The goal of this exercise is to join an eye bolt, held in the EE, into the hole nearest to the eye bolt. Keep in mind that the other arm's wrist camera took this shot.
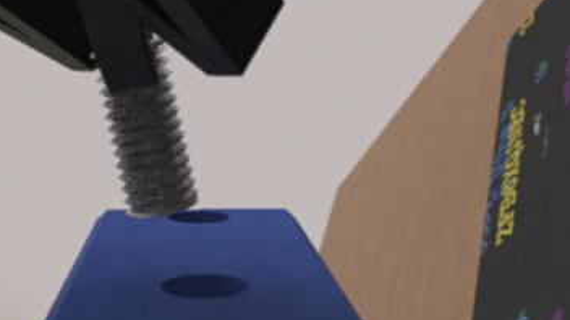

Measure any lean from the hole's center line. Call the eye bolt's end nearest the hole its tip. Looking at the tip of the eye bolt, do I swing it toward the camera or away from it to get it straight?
Toward
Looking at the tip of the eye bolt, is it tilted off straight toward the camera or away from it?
Away
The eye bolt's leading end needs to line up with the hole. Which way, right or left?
right
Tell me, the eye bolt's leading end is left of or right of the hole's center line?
left
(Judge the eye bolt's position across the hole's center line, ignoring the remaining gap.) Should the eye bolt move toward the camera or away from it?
toward
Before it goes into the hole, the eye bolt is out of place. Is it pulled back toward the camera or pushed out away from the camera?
Pushed out
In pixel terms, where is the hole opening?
x=204, y=285
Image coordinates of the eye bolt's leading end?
x=163, y=208
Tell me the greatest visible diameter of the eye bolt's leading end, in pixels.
73 px
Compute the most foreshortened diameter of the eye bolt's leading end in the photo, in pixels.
17 px
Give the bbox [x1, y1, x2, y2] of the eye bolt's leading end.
[127, 197, 198, 219]
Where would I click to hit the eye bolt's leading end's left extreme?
x=127, y=215
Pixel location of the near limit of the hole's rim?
x=206, y=298
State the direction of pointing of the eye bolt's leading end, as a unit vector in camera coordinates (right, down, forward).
[0.20, 0.95, 0.24]
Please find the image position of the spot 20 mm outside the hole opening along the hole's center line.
x=204, y=87
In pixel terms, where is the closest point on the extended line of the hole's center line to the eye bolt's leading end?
x=204, y=216
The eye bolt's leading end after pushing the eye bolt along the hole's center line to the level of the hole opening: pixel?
x=164, y=274
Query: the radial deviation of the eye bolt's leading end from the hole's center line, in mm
6.1 mm
